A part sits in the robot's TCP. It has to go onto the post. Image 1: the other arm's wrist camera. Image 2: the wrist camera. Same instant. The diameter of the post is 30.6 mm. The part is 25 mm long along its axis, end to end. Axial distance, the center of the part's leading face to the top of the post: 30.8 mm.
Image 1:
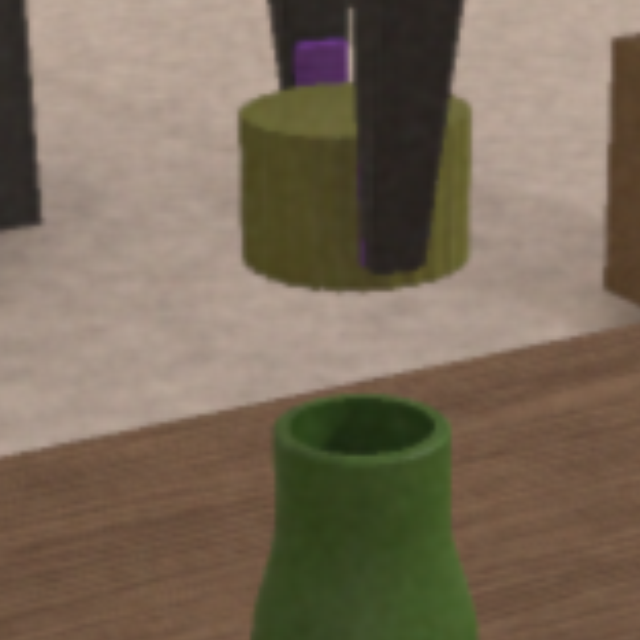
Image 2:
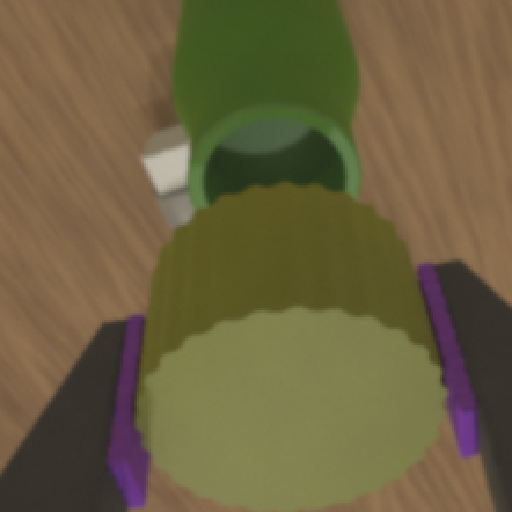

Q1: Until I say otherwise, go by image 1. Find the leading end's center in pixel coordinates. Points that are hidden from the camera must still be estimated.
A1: (355, 255)
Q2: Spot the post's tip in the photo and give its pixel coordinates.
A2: (361, 425)
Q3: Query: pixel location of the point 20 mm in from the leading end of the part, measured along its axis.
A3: (354, 138)
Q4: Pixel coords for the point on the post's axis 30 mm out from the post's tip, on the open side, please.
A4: (359, 259)
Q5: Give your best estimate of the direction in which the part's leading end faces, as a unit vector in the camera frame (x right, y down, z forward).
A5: [0.03, 0.94, 0.35]
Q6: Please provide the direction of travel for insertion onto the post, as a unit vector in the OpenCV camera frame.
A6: [0.04, 0.94, 0.35]
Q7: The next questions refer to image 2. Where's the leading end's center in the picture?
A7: (283, 293)
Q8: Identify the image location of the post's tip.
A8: (275, 183)
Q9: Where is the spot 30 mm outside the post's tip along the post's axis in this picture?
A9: (284, 293)
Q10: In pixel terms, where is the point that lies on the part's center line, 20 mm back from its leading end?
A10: (290, 394)
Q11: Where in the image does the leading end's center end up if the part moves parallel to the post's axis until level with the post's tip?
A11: (274, 179)
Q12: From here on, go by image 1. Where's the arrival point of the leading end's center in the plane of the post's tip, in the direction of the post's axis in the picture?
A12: (357, 426)
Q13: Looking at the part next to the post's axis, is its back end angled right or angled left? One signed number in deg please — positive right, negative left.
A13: 1
